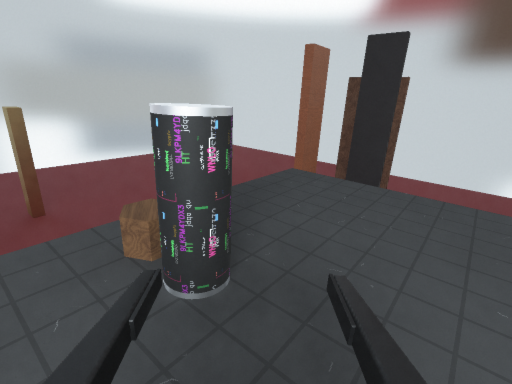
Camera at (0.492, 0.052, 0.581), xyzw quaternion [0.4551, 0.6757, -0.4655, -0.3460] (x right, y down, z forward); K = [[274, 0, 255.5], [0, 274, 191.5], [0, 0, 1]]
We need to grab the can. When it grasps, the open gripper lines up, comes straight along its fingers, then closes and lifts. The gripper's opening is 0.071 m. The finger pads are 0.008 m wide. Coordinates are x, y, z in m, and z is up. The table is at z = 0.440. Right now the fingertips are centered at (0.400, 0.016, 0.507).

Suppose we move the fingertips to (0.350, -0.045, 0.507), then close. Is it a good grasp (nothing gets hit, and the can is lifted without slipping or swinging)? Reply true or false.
false

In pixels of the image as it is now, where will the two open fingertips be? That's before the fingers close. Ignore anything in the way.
(135, 211) and (242, 214)

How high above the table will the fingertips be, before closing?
0.067 m

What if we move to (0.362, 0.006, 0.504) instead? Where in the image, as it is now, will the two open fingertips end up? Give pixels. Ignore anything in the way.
(191, 238) and (316, 242)

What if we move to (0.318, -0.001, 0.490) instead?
(217, 226) and (313, 229)
